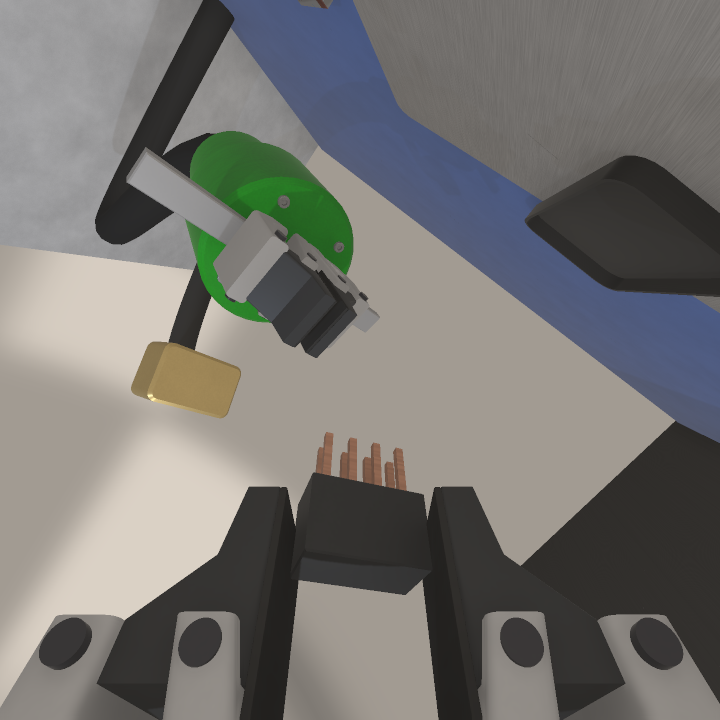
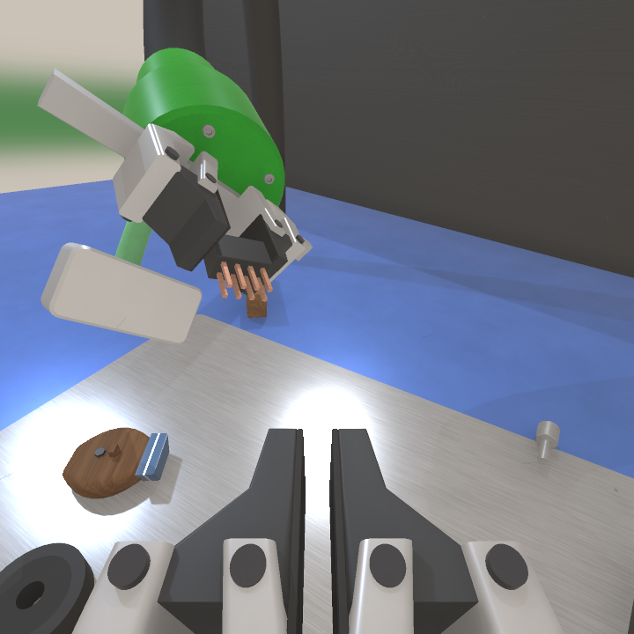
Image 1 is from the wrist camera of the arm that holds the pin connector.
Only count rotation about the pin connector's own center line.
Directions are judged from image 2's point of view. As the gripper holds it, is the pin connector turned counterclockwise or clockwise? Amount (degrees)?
counterclockwise, 19.3°

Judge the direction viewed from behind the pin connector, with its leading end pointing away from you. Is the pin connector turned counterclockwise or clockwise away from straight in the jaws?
clockwise

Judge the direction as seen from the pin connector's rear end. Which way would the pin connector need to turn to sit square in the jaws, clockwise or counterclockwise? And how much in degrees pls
counterclockwise, 19.3°
